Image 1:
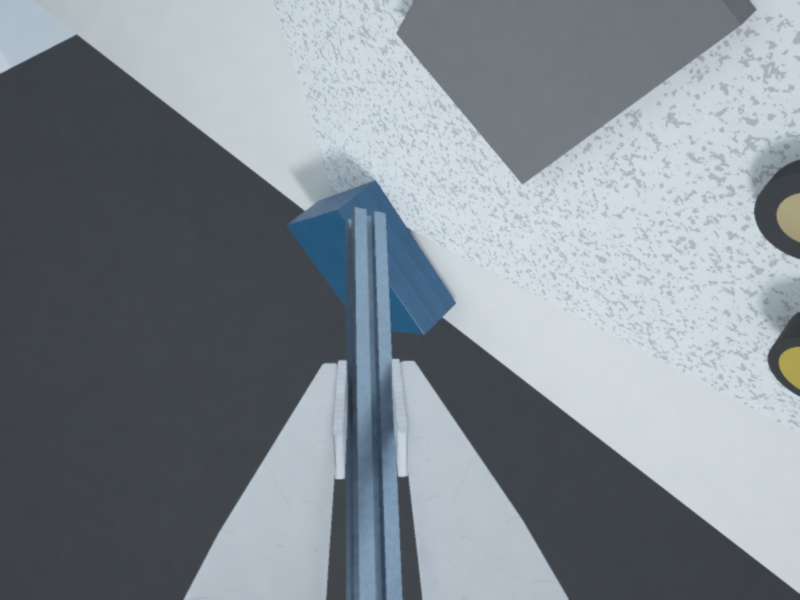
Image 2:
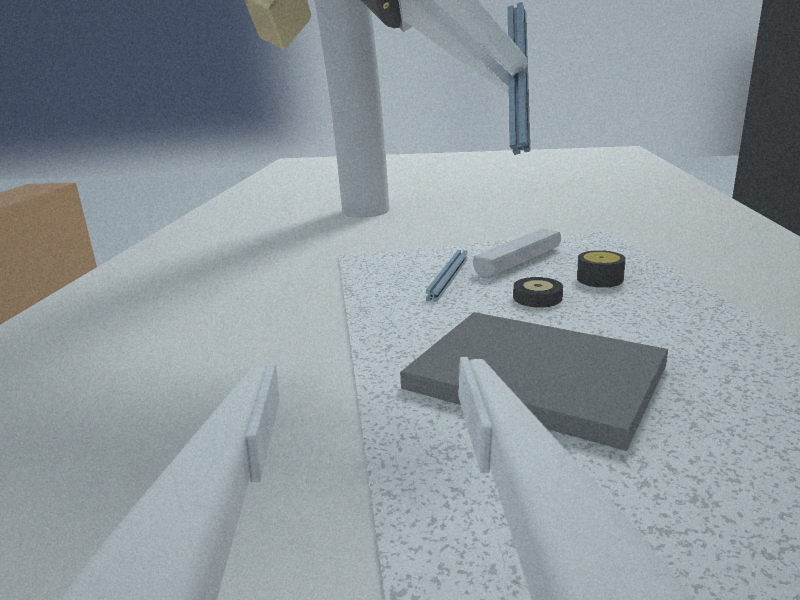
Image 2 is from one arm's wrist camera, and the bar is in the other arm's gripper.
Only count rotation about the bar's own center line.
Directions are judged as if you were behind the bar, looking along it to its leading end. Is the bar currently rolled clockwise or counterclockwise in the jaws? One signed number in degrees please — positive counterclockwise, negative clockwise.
-19
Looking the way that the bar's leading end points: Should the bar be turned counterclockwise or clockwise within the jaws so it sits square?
counterclockwise
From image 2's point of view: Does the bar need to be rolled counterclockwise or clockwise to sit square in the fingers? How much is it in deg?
clockwise, 19°
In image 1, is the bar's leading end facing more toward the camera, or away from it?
away
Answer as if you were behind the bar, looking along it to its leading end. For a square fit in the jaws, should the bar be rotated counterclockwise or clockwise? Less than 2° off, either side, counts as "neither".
counterclockwise
